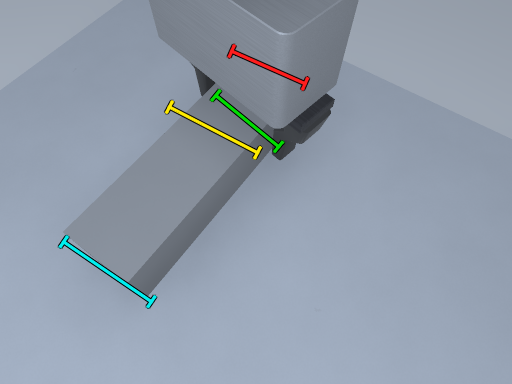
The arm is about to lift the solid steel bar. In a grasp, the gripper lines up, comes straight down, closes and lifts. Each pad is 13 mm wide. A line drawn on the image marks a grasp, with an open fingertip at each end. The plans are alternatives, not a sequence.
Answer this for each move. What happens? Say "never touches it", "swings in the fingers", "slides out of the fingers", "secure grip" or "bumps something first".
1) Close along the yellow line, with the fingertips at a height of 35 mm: never touches it
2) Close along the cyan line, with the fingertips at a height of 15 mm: swings in the fingers
